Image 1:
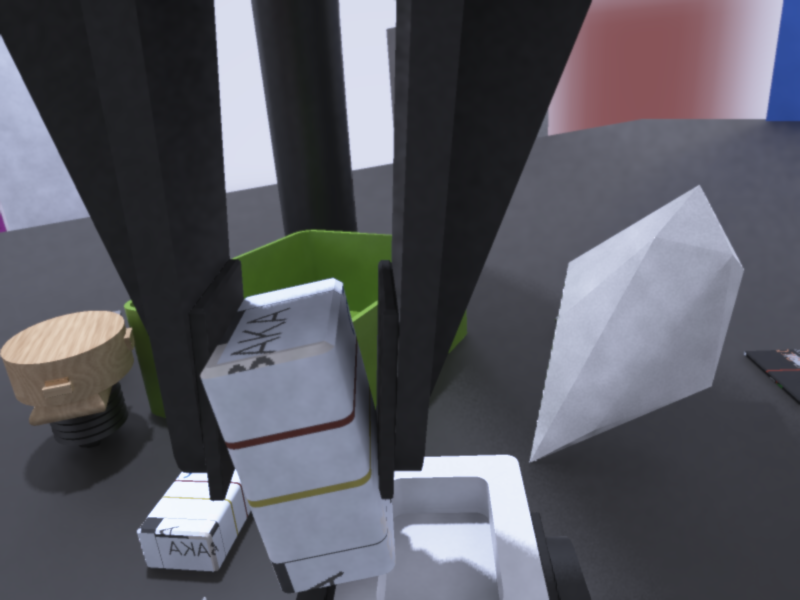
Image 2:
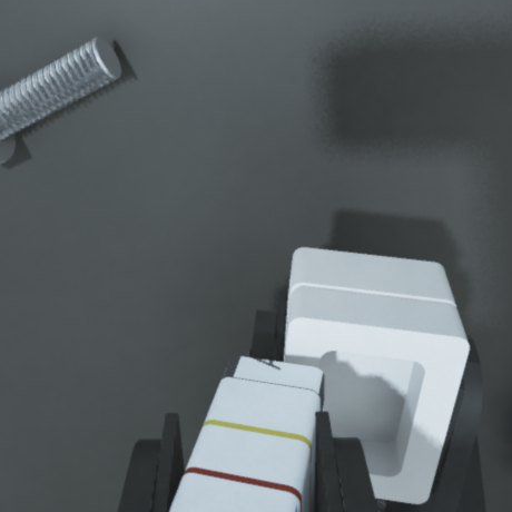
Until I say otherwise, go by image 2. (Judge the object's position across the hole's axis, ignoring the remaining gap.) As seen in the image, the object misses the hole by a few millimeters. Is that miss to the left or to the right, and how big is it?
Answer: To the left, 14.7 mm
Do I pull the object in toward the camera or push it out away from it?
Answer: Push it out away from the camera, 1.7 mm.
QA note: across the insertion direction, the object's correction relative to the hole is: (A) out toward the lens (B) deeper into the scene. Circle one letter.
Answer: B
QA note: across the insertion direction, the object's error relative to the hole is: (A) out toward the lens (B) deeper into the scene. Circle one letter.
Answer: A
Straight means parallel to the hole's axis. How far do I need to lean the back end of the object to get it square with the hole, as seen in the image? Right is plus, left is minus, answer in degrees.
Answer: 8°
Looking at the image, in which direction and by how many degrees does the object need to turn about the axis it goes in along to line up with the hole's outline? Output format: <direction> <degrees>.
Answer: clockwise 6
